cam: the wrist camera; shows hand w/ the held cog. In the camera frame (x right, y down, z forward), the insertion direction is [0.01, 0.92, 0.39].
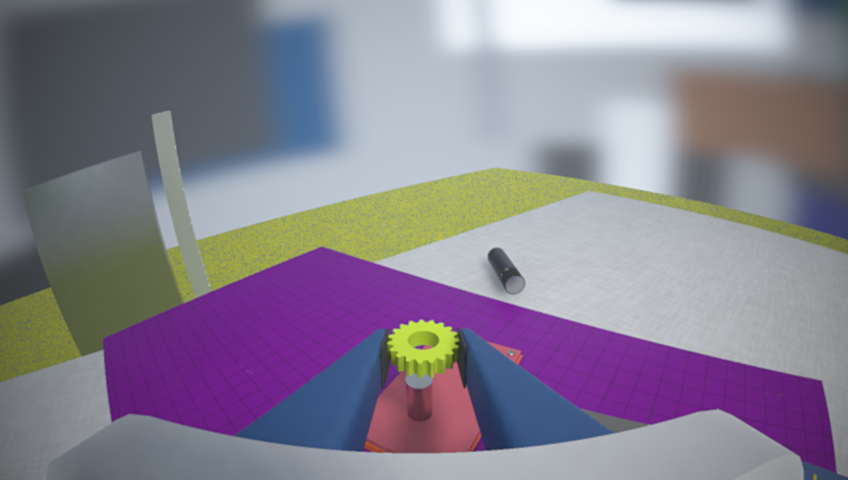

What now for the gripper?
Move the held cog 2.2 mm left and 3.3 mm away from the camera. Then push it straight on.

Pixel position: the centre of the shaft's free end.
(419, 379)

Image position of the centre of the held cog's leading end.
(423, 354)

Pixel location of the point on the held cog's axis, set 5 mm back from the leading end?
(423, 345)

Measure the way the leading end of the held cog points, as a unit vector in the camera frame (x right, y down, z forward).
[0.01, 0.93, 0.37]

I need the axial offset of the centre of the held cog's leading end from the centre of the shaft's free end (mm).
18.7

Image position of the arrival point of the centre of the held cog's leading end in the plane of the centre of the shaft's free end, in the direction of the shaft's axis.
(423, 383)

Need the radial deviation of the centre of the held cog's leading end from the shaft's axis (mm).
4.0
